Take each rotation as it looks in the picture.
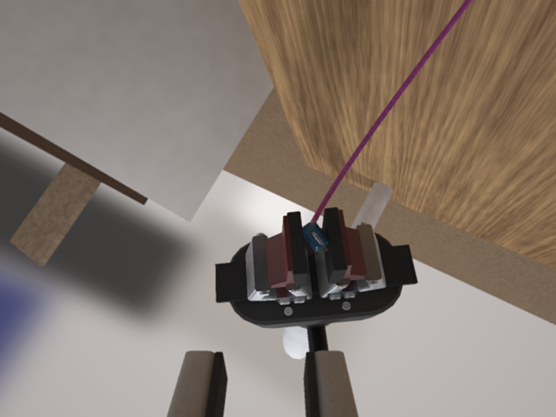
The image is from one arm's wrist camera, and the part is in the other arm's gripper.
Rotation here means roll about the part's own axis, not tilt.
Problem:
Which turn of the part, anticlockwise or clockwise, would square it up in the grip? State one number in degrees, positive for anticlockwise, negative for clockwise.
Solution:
-29.9
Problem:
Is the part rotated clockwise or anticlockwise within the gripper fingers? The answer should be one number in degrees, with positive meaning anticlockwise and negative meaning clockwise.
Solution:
29.9
